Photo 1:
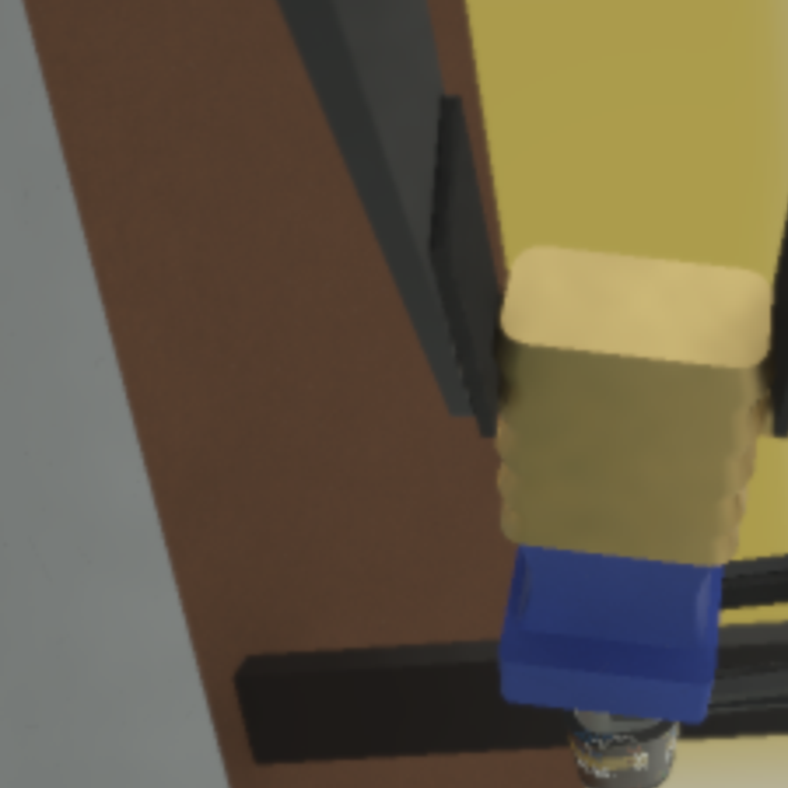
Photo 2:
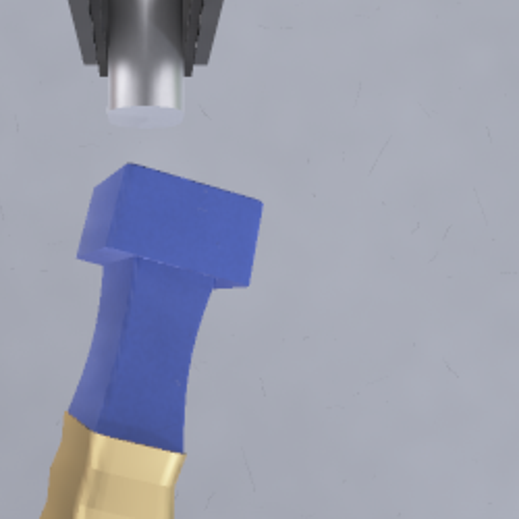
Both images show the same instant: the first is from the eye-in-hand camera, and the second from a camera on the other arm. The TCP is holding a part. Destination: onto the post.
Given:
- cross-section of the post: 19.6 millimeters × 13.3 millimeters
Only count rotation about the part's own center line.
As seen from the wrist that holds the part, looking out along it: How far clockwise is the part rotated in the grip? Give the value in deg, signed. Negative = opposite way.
6.1

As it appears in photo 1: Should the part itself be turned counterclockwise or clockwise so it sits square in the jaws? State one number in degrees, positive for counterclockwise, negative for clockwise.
6.1
